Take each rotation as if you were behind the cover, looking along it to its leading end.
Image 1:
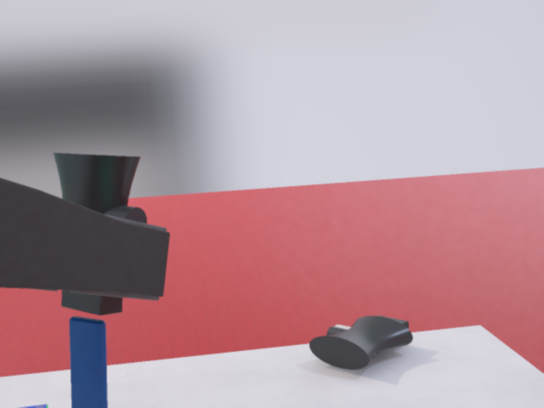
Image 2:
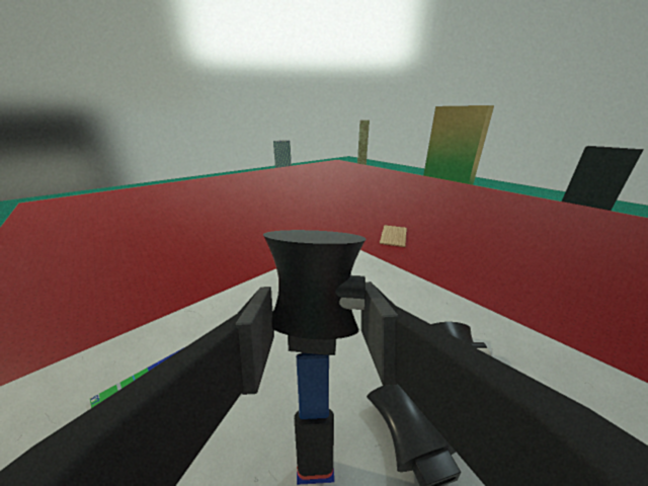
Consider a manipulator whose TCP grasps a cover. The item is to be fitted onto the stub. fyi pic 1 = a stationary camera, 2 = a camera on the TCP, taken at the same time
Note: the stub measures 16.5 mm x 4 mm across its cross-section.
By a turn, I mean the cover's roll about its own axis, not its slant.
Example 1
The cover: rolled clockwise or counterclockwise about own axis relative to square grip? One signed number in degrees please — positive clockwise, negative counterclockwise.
9
